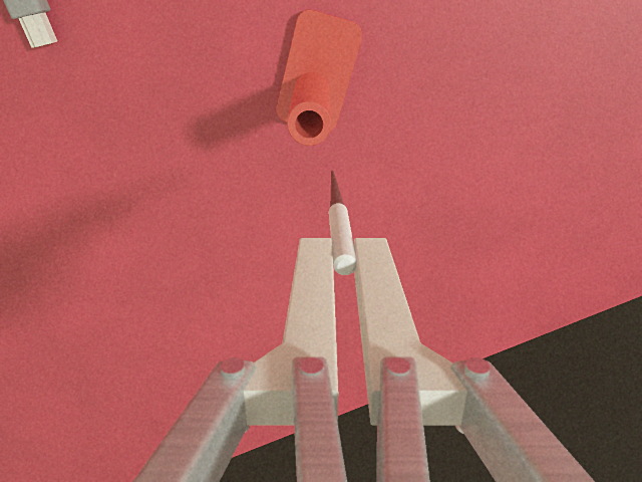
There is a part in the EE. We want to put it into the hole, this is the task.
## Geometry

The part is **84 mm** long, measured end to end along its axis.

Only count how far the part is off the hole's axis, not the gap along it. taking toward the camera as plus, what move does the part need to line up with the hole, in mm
+15 mm
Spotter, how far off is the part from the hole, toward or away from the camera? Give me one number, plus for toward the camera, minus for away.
-15 mm
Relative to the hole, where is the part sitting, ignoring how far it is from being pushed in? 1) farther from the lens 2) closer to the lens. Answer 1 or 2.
1
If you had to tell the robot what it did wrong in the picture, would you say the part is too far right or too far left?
I'd say it's too far right.
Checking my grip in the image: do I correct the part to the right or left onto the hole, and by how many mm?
Left, 10 mm
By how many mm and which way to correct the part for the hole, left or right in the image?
10 mm left
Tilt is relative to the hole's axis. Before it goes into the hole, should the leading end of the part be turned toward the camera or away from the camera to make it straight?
toward
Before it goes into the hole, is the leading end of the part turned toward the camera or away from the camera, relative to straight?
away
